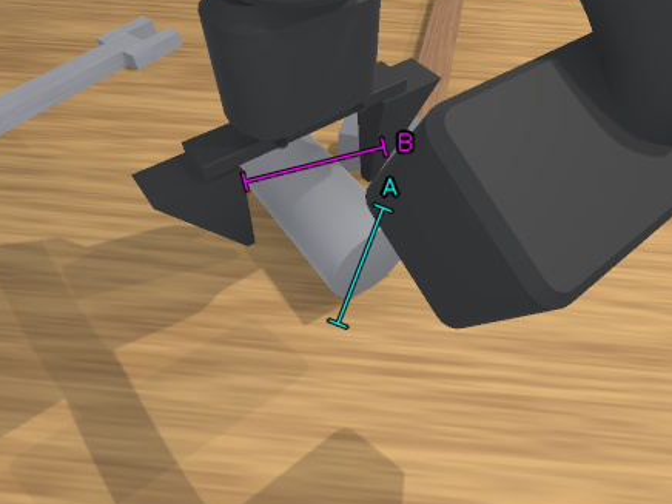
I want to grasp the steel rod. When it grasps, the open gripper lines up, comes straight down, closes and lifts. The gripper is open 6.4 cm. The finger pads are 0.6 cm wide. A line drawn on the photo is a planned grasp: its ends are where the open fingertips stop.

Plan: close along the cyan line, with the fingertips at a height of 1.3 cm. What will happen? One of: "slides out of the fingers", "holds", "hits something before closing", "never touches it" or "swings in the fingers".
slides out of the fingers
